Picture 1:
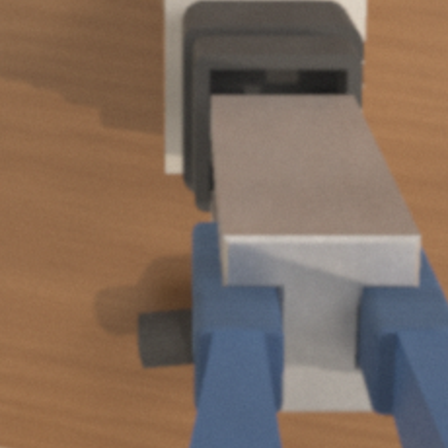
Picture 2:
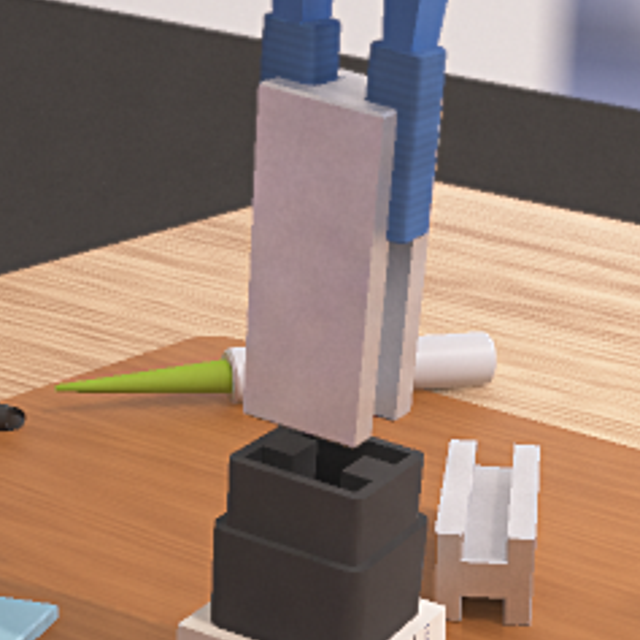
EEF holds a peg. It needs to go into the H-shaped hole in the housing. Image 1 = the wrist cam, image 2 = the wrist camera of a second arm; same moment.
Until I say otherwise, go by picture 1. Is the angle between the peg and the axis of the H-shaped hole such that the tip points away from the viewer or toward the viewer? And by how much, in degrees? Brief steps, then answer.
If it were straight, the peg would be seen about 20° from end-on
It's seen about 20° from end-on
Its tail end leans 20 - 20 = 0°
Answer: 0°
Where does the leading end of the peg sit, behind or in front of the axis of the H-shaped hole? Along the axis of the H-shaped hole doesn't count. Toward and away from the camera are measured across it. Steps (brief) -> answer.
Picture 1: tip at (280, 161), H-shaped hole at (277, 135)
Picture 2: tip at (328, 414), H-shaped hole at (329, 455)
Let g be the gap along the axis, d the offset away from picture 1's camera, and s the offset to the right in picture 1
s ≈ -0.4 mm
In picture 1 it looks 4.0 mm out along the axis: 0.32 g + 0.95 d = 4.0
In picture 2 it looks 7.0 mm out along the axis: 0.92 g - 0.39 d - 0.09 s = 7.0
Solving: g = 8.2 mm, d = 1.5 mm
Answer: behind
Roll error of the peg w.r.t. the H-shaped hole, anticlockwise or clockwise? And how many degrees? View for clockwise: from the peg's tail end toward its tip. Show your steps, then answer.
Across its tip, its midline runs from (214, 161) to (346, 161)
Matched to the H-shaped hole, that would run from (214, 161) to (346, 161)
So it's rolled about 0°
Answer: 0°
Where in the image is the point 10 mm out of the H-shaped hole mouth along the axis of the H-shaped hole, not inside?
(282, 155)
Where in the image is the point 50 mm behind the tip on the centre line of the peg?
(315, 309)
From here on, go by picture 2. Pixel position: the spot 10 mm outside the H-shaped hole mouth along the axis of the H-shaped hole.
(333, 402)
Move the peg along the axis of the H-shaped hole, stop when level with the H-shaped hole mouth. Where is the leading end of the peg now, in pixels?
(324, 458)
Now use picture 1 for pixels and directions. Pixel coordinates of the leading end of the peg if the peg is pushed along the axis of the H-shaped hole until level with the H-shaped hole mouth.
(276, 144)
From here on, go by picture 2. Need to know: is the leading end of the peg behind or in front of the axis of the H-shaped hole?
in front
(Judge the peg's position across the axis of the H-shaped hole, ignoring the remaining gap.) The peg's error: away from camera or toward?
Toward the camera.
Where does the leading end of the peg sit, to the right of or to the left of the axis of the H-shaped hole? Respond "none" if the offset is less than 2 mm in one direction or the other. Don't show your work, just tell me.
none
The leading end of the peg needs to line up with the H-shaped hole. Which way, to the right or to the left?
right
